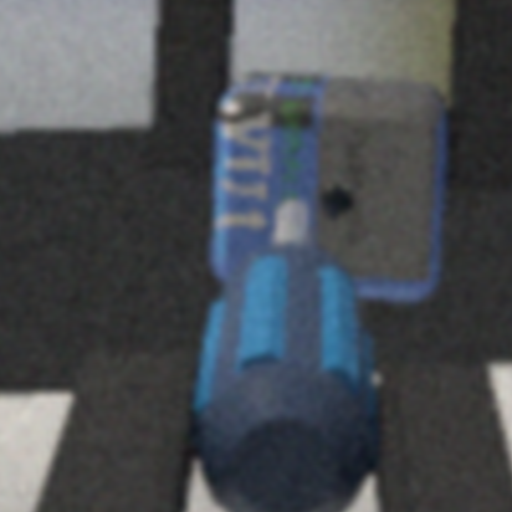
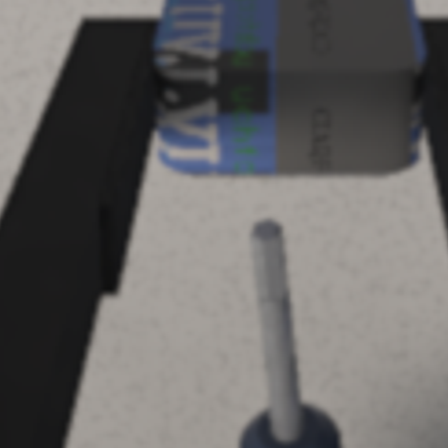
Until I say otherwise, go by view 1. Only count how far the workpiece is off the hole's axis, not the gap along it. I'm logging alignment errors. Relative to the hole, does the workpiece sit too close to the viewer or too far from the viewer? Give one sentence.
It sits too close to the viewer.
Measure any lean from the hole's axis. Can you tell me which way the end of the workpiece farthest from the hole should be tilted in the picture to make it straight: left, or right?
Left
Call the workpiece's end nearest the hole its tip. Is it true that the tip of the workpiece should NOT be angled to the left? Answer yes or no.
yes
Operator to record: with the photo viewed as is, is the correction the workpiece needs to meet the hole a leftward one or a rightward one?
Rightward
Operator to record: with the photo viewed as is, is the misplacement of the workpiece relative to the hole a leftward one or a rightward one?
Leftward
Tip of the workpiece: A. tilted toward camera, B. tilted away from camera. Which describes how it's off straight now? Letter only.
B
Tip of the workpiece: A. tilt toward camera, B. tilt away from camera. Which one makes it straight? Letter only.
A
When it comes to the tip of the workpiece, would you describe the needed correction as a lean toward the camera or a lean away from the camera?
Toward
